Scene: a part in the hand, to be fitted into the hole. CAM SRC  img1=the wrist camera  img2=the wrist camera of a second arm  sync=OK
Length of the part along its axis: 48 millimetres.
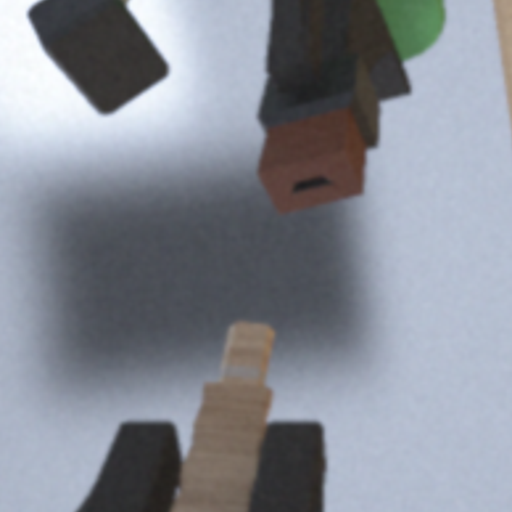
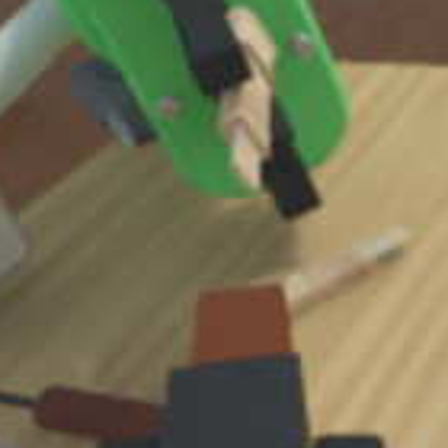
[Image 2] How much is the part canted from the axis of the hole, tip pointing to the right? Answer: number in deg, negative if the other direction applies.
1
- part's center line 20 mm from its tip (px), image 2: [245, 111]
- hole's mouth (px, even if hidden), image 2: [250, 340]
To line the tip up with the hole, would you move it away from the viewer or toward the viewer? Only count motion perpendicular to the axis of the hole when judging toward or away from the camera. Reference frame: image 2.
away
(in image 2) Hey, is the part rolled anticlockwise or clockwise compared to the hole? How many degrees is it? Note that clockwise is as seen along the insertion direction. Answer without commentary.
clockwise, 25°
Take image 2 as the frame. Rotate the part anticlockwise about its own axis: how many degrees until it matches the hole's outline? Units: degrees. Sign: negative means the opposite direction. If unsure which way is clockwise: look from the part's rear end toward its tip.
25
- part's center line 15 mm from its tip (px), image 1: [230, 429]
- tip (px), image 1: [252, 326]
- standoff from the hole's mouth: 28 mm
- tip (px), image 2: [243, 177]
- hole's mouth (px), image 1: [310, 184]
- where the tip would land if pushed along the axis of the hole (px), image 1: [280, 186]
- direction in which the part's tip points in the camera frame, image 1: [0.01, -0.63, 0.78]
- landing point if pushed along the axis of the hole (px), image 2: [235, 307]
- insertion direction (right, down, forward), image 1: [0.01, -0.64, 0.77]
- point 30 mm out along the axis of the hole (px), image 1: [287, 339]
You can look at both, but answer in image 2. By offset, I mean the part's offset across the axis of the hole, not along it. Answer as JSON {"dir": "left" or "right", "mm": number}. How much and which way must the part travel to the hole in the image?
{"dir": "right", "mm": 2}
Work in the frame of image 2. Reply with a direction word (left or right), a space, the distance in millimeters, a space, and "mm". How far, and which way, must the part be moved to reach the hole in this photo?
right 2 mm
